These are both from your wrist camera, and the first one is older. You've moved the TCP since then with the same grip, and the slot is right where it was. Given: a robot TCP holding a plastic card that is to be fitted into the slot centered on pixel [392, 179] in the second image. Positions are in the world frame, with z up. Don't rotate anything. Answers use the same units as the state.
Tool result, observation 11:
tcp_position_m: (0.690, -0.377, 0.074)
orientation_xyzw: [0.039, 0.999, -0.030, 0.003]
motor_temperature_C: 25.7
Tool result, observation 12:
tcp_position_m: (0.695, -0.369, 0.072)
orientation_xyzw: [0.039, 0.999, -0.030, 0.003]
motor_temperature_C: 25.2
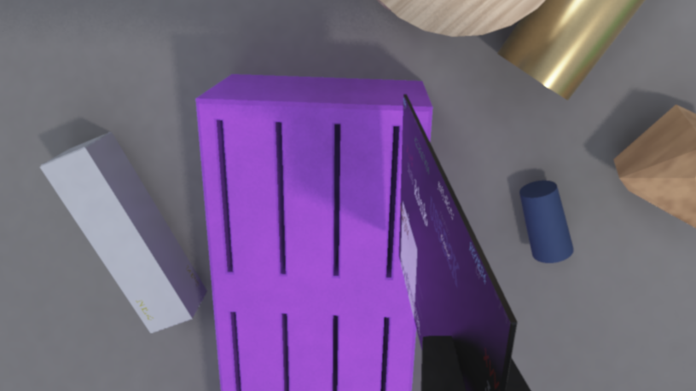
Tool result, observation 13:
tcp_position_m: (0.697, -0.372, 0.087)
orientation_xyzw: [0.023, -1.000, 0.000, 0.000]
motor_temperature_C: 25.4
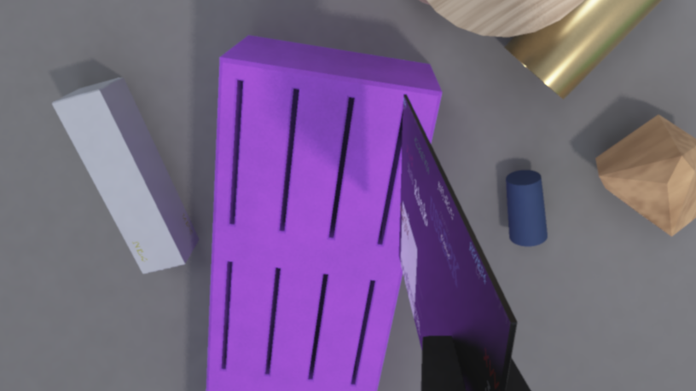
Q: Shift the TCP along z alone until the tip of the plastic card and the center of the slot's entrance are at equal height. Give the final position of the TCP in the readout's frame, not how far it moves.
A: (0.697, -0.372, 0.059)
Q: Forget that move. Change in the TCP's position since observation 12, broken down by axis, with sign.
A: (0.002, -0.003, 0.015)
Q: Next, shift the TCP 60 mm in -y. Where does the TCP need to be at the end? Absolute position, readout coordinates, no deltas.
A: (0.697, -0.432, 0.087)
